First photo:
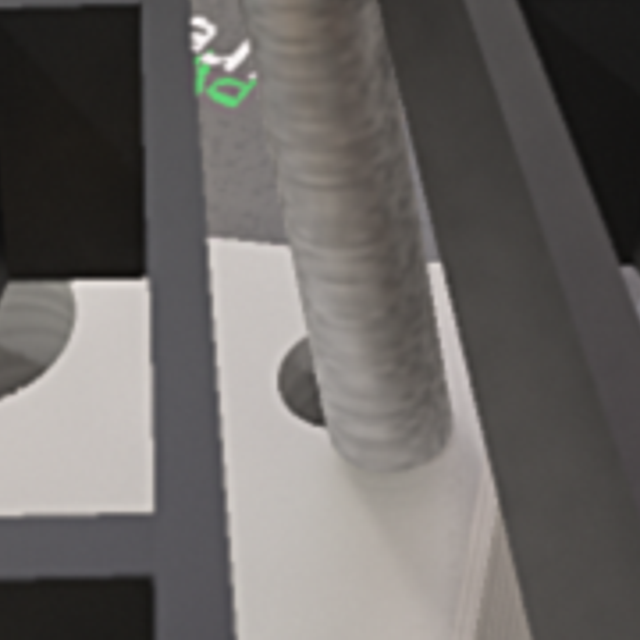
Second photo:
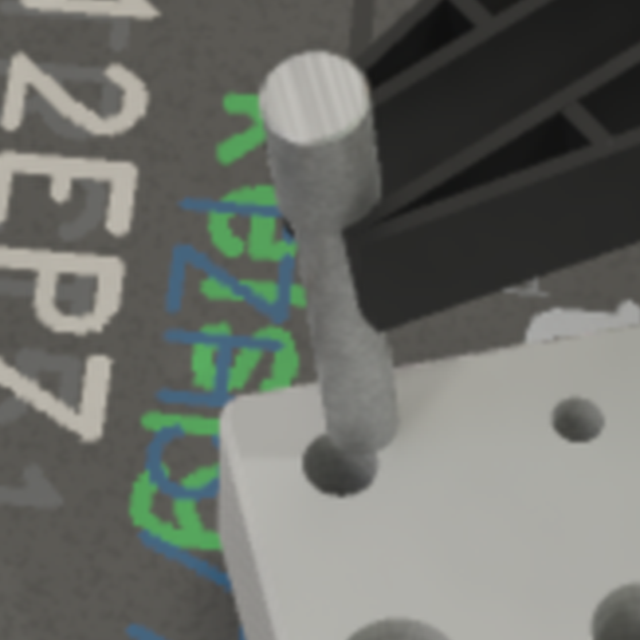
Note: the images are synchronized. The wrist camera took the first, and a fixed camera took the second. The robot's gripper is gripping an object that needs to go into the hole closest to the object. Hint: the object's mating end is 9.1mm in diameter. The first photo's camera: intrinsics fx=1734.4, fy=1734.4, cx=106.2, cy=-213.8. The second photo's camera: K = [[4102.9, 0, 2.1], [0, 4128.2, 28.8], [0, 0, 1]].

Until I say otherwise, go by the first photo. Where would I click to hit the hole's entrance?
(338, 376)

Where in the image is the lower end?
(390, 423)

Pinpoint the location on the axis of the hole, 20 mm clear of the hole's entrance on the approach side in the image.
(299, 185)

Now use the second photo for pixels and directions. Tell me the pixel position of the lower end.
(362, 421)

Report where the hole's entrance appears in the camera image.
(340, 463)

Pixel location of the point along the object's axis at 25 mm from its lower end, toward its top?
(347, 321)

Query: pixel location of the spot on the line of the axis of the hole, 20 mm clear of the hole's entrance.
(345, 374)

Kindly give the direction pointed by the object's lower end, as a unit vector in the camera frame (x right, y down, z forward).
[0.14, 0.55, 0.82]

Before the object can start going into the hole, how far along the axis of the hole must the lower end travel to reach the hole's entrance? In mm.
0.7 mm

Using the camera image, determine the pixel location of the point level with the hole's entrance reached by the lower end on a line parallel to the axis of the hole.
(362, 425)

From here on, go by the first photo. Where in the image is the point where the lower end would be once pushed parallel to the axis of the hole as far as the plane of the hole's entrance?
(391, 430)

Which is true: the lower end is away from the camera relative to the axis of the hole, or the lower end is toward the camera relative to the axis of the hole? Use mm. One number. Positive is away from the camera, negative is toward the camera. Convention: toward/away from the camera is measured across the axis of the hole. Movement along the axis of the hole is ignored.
-5.5

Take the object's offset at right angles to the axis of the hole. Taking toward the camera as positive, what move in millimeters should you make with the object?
-5.5 mm

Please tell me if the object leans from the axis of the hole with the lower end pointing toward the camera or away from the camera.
toward

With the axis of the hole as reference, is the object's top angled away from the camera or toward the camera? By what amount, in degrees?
7° away
